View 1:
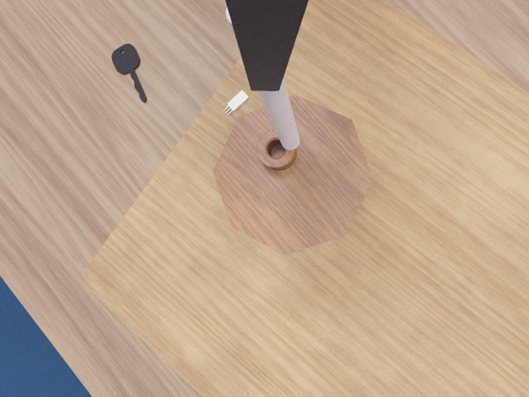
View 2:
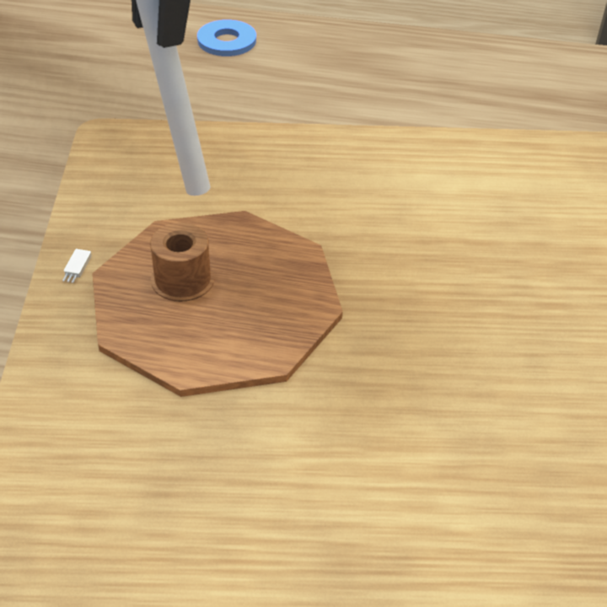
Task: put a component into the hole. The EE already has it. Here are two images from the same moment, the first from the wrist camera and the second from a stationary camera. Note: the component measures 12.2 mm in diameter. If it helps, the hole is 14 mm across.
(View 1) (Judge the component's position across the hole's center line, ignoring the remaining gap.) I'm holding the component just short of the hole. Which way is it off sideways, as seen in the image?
Right.

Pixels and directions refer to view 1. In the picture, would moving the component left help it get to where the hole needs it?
Yes

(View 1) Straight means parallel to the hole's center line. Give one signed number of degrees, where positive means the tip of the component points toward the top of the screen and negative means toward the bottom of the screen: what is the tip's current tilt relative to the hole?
-11

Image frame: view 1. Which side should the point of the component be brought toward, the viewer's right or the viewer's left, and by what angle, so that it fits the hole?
The viewer's left, 4°

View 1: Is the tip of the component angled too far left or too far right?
Too far right
